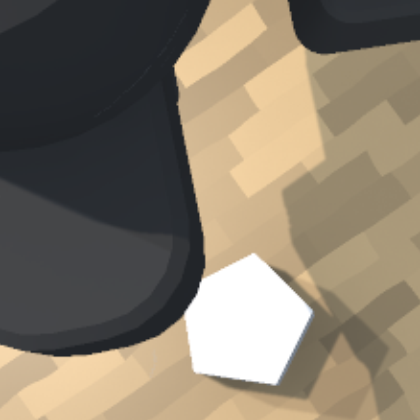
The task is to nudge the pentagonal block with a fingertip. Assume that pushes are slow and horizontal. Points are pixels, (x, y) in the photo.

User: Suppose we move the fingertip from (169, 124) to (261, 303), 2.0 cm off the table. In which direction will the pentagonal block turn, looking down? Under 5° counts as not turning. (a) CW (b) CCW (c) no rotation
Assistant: a
